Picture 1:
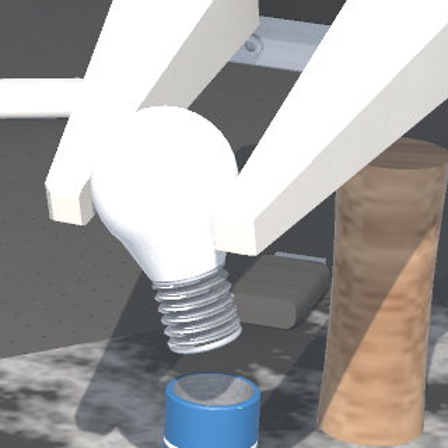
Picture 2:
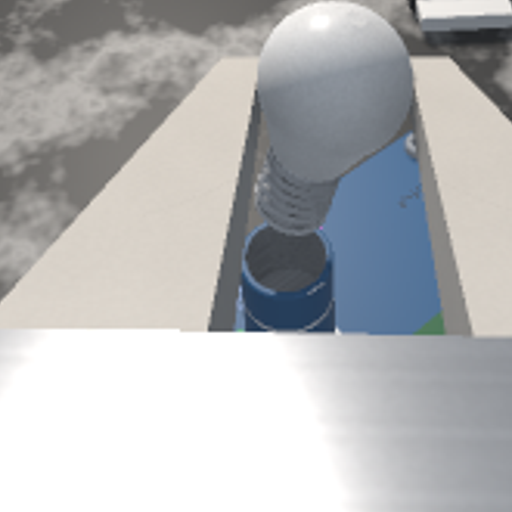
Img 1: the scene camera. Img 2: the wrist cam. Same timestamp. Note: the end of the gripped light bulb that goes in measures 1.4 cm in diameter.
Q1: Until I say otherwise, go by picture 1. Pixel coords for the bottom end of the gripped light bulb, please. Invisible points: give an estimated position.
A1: [205, 340]
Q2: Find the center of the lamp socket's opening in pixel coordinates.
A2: [213, 389]
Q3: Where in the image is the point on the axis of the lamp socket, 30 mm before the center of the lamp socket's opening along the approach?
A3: [221, 233]
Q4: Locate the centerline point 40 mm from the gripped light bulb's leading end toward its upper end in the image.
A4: [150, 126]
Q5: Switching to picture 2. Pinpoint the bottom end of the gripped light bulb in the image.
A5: [289, 205]
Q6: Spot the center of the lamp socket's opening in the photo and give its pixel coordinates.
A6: [285, 255]
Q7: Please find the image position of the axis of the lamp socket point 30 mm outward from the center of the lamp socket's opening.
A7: [278, 138]
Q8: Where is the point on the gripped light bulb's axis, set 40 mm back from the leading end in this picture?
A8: [351, 32]
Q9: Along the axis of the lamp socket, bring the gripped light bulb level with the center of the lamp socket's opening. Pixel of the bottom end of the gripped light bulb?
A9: [291, 243]
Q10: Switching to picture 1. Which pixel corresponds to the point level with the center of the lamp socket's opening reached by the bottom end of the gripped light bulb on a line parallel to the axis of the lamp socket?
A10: [203, 393]
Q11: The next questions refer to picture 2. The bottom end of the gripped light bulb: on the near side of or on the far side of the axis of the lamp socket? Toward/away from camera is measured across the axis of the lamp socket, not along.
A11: far side
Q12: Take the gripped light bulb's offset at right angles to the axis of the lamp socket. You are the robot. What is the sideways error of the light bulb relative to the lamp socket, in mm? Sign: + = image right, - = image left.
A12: +1.1 mm
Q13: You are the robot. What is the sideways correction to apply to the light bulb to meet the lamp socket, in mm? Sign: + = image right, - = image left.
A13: -1.1 mm
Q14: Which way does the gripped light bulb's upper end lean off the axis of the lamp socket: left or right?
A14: right
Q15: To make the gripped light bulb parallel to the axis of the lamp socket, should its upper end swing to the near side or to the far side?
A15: near side
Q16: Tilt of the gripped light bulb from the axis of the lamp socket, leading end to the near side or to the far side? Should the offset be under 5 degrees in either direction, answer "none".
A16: none
